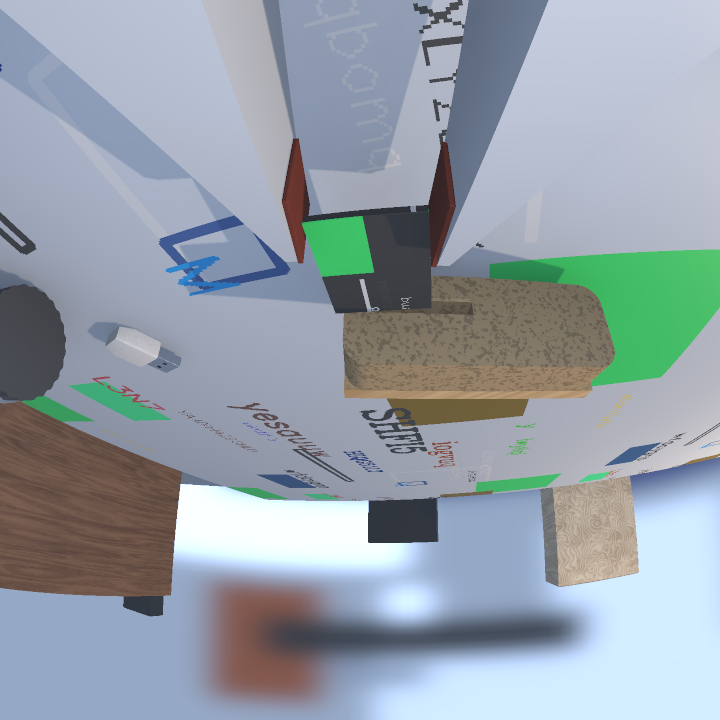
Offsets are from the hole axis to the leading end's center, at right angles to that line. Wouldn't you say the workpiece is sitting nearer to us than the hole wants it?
Yes
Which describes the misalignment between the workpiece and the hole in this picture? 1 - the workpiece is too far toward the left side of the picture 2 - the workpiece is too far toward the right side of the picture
1
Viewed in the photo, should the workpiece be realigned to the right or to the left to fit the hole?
Right
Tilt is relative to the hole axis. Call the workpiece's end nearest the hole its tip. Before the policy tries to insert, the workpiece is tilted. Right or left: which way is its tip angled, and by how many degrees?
Right, 9 degrees
